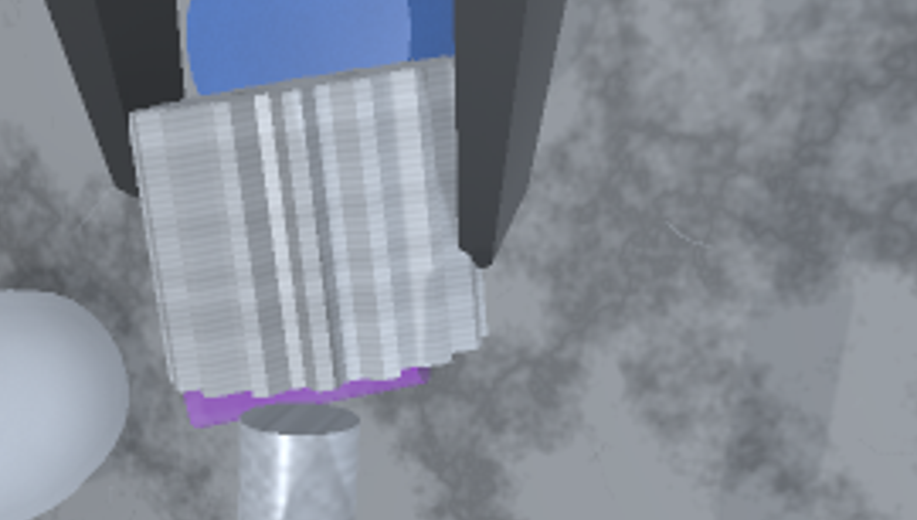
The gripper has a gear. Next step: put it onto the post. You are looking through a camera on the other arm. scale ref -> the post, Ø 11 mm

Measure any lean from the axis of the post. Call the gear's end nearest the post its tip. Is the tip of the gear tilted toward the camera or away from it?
toward
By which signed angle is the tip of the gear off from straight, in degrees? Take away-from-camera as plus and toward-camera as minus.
-2.8°
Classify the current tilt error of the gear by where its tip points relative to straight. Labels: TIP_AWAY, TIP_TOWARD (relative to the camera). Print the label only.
TIP_TOWARD
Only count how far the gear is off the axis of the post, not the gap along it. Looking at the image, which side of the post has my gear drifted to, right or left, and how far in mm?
Right, 2.2 mm
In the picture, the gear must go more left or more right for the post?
More left
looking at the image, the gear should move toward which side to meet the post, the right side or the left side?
the left side
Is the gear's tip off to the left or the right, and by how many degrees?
The right, 9.2°
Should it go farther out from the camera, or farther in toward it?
Farther in toward the camera, 1.8 mm.
